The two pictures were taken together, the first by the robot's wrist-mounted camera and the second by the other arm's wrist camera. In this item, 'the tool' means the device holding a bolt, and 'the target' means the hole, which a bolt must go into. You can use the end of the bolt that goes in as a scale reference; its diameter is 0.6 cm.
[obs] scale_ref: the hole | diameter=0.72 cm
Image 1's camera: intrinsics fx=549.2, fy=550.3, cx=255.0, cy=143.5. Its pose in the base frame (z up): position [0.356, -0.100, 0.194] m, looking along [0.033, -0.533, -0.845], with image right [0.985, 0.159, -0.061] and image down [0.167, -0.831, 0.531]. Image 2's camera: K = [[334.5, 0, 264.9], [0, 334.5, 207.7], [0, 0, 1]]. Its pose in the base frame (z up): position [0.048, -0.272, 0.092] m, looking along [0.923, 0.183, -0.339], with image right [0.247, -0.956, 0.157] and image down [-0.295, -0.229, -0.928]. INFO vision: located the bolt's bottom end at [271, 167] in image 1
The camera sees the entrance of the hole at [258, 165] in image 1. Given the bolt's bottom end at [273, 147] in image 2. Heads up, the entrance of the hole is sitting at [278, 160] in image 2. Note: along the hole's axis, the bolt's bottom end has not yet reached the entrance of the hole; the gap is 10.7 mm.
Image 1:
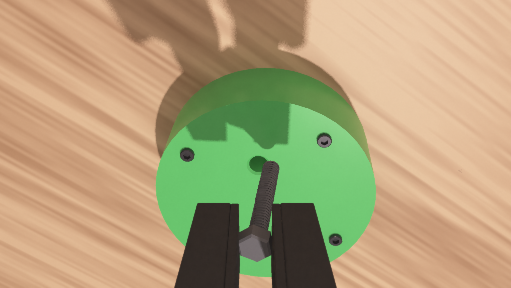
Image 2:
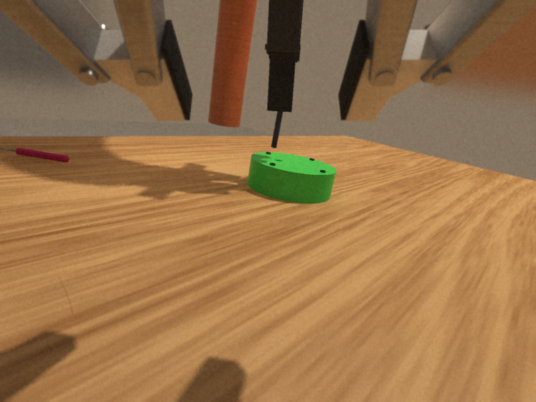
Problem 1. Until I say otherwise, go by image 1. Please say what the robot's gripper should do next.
Tilt the bolt's rear end 5° right, pivoting on its tip. Move the bolt 4.7 mm left and 7.1 mm farther from the camera. Then slide it straight in.
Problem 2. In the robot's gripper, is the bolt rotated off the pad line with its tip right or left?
right
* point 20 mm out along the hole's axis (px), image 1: [255, 199]
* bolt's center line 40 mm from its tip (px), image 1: [254, 248]
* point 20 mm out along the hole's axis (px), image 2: [282, 139]
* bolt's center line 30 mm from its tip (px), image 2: [279, 116]
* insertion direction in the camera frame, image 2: [-0.16, 0.93, 0.34]
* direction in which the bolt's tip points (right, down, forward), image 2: [-0.16, 0.89, 0.42]
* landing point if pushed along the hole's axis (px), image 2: [271, 158]
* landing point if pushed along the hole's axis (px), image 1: [272, 150]
